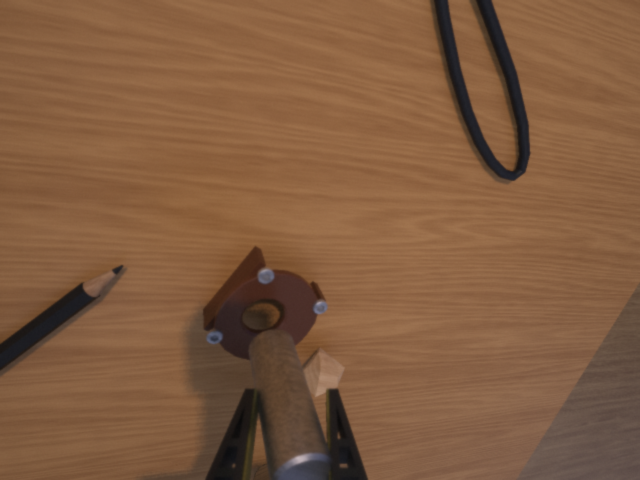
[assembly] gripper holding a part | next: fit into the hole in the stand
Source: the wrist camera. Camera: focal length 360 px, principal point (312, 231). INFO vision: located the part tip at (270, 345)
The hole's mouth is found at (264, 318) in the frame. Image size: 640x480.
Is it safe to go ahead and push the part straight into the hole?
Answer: Yes. It's lined up and straight, so push it straight in.
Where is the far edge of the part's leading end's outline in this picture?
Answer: (274, 359)
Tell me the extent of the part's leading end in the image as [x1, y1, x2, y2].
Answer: [251, 329, 290, 360]
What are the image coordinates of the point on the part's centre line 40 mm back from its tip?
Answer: (297, 452)
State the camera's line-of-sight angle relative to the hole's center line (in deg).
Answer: 40°
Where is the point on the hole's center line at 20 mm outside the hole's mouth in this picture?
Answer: (273, 354)
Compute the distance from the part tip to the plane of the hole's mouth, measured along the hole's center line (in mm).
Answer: 15.4 mm
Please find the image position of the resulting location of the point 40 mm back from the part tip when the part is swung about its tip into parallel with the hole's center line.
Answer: (297, 452)
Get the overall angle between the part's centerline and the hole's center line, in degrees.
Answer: 0°
